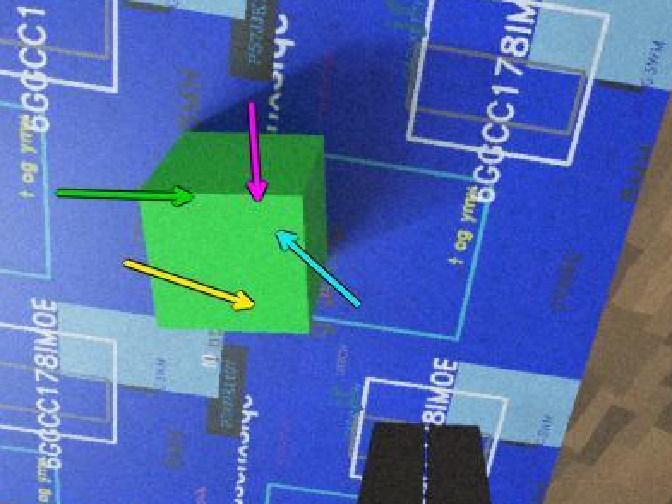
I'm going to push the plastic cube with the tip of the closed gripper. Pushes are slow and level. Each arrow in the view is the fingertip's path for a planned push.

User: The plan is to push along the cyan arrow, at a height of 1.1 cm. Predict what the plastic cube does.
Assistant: It slides along with almost no turn.
